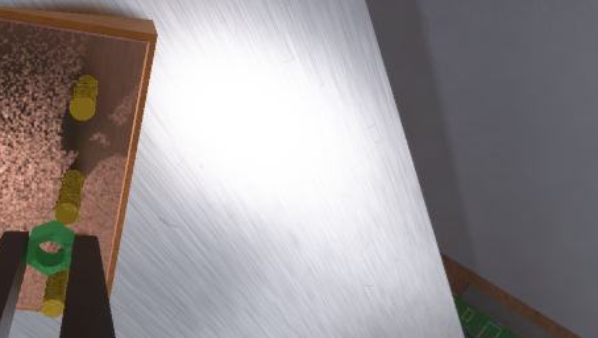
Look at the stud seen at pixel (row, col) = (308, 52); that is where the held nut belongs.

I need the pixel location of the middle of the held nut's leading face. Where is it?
[52, 240]
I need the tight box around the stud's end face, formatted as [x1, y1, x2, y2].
[41, 299, 64, 318]
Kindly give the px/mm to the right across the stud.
3.0
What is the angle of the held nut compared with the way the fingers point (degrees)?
0.0 deg
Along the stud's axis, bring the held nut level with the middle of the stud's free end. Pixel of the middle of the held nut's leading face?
[56, 221]
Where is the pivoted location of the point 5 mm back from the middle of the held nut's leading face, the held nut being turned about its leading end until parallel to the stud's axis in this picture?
[50, 250]
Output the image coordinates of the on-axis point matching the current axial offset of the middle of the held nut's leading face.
[48, 331]
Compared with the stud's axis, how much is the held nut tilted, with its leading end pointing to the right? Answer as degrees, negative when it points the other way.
0.0
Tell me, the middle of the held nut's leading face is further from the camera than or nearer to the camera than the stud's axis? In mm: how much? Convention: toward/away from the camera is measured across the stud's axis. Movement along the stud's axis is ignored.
nearer, 33.1 mm
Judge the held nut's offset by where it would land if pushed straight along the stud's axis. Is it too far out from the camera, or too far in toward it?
Too far in toward the camera, 33.1 mm.
